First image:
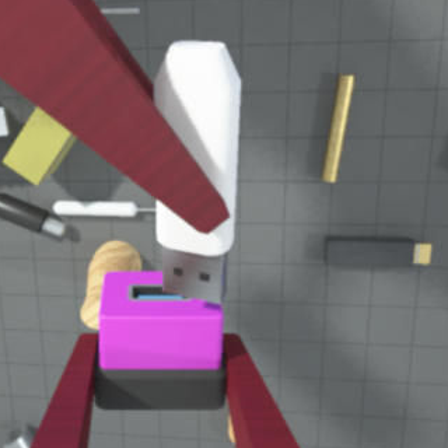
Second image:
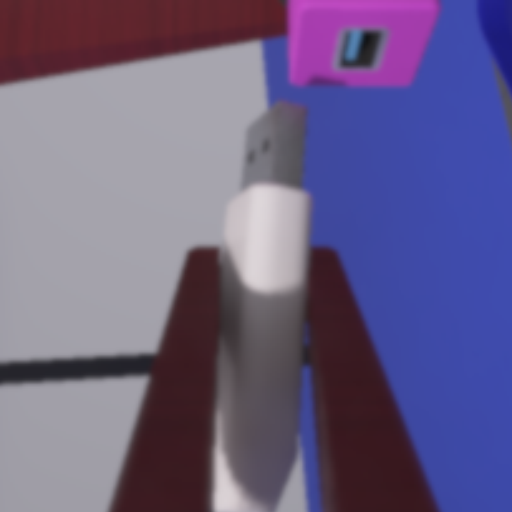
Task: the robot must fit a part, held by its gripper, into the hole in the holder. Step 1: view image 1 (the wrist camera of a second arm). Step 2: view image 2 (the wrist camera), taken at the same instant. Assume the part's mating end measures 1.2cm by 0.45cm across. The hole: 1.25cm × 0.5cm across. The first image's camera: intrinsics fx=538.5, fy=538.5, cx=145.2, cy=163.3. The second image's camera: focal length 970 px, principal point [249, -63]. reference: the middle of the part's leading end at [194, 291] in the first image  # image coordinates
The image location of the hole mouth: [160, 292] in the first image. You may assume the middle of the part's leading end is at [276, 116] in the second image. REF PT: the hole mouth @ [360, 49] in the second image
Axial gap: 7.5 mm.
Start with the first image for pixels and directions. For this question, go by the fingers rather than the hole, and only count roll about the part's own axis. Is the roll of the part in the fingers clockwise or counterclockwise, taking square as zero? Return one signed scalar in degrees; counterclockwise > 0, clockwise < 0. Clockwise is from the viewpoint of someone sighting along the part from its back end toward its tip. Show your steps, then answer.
Across its tip, its midline runs from [165, 285] to [224, 298]
Square in the fingers, that would run from [164, 292] to [224, 291]
So it's rolled about 22° clockwise
So: -22
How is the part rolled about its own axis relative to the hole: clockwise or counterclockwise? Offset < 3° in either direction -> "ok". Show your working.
Across its tip, its midline runs from [165, 285] to [224, 298]
Matched to the hole, that would run from [164, 292] to [224, 291]
So it's rolled about 22° clockwise
So: Clockwise
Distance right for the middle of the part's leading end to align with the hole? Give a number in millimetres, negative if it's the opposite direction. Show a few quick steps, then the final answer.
Tip at [194, 291], hole at [160, 292]
Gap along the axis ≈ 7.5 mm
Pushed straight in, it lands at [193, 324]
Its miss has a component of 33.8 px right
Scale that way ≈ 4.7 px/mm
Offset = 33.8 / 4.7 = 7.2 mm
So: -7.2
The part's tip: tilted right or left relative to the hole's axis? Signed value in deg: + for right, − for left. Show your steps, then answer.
Tip at [194, 291]
30 mm back along its center line: [196, 152]
If it were straight, that would be at [199, 147]
The difference has a component of 3.4 px left
At about 5.64 px/mm, that's 3.4 / 5.64 = 0.6 mm
Its back end leans asin(0.6 / 30) = 1° that way, so its tip points right
So: +1
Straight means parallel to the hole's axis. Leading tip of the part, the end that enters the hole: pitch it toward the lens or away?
Toward the lens
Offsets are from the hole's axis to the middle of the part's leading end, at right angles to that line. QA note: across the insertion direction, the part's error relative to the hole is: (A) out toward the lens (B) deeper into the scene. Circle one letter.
A
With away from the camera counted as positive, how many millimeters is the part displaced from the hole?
-11.3 mm
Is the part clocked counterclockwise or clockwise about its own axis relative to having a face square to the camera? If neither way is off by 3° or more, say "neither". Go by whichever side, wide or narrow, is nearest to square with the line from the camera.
Clockwise
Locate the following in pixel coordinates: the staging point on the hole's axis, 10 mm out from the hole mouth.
[160, 252]
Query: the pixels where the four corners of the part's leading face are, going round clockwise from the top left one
[169, 279], [226, 291], [221, 305], [162, 292]
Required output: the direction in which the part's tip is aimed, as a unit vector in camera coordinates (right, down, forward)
[0.03, 0.91, 0.41]
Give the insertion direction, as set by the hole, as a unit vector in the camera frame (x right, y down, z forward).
[0.00, 0.95, 0.32]
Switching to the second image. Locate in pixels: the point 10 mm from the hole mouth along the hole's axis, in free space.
[364, 117]
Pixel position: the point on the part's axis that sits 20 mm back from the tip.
[264, 258]
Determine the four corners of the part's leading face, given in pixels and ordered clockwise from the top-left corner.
[246, 126], [278, 98], [308, 106], [274, 133]
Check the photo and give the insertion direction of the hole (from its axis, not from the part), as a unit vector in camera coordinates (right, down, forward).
[0.00, -0.85, 0.52]
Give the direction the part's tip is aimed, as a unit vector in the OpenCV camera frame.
[0.09, -0.83, 0.55]
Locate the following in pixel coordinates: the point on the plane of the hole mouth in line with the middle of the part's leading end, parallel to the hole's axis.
[275, 68]
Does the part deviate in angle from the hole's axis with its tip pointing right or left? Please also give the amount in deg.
5° right
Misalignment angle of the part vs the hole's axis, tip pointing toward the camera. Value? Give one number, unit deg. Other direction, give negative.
-2
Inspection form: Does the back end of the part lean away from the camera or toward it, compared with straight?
The back end leans 2° toward the camera.
